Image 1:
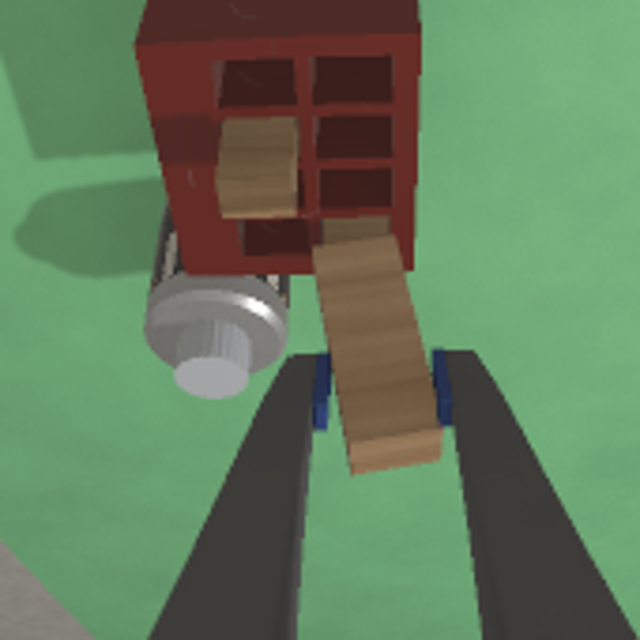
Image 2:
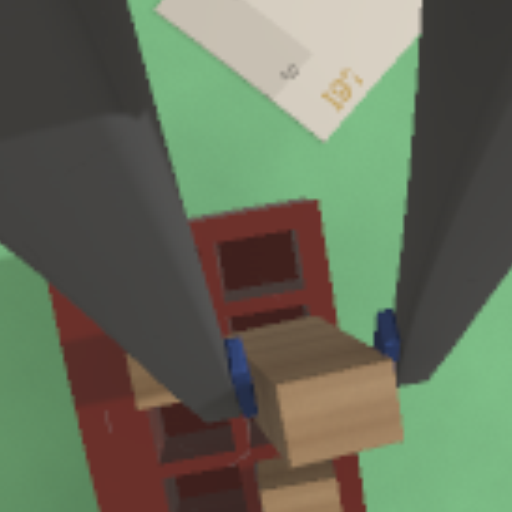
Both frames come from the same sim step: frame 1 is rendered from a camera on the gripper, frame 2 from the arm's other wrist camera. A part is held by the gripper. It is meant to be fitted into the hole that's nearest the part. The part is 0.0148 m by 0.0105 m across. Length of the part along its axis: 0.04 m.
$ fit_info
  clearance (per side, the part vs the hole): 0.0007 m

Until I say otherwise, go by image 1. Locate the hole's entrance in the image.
(353, 137)

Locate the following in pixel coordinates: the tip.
(354, 259)

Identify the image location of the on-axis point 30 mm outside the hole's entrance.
(354, 242)

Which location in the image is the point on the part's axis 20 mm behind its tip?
(374, 350)

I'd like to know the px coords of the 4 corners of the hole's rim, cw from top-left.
(313, 116), (393, 114), (392, 157), (316, 159)

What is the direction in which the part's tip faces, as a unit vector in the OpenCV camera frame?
[-0.18, -0.83, 0.54]

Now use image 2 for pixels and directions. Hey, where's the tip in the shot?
(276, 356)

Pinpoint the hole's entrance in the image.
(272, 340)

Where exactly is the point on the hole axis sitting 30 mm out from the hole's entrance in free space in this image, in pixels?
(278, 367)

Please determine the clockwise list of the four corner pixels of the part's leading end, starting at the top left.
(225, 334), (315, 315), (326, 377), (238, 398)

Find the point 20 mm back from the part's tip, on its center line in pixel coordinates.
(304, 381)

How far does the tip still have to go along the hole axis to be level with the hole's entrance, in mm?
37.2 mm

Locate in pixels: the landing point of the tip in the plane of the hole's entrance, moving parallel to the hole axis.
(269, 324)

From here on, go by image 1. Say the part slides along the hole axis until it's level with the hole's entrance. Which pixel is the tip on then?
(353, 125)

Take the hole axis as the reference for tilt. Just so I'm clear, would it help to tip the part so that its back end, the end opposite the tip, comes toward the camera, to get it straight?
Yes

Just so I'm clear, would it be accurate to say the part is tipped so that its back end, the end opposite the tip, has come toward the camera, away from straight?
No

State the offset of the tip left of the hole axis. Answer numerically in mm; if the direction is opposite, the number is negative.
0.1

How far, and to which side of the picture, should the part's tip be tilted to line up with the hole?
9° to the right

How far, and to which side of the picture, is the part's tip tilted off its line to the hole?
9° to the left

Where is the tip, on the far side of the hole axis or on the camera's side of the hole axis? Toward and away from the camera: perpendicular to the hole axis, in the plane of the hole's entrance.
Camera's side

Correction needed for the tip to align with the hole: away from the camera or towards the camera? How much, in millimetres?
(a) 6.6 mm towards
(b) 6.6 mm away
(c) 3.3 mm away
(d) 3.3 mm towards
c
